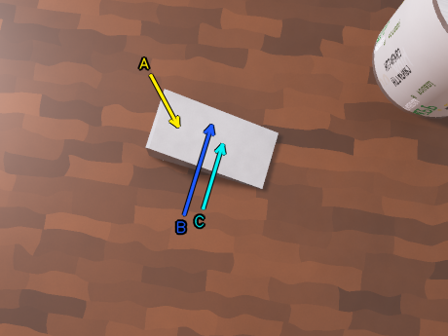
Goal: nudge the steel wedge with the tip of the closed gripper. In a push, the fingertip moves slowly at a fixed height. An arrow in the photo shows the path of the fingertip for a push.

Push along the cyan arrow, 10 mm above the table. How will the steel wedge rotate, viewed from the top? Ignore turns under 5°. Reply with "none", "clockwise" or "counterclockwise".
counterclockwise
